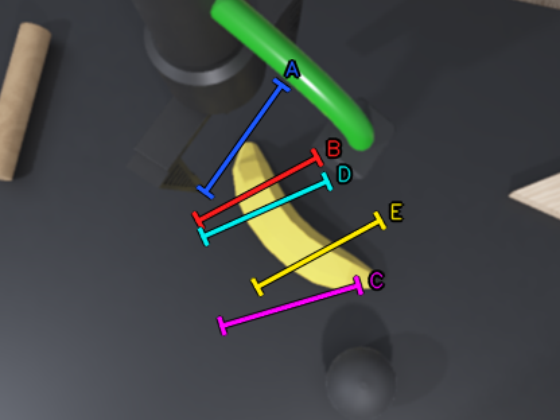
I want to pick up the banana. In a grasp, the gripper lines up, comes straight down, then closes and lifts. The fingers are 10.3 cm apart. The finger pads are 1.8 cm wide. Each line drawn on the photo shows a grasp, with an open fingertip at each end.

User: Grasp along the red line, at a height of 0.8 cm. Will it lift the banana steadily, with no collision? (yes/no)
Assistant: yes
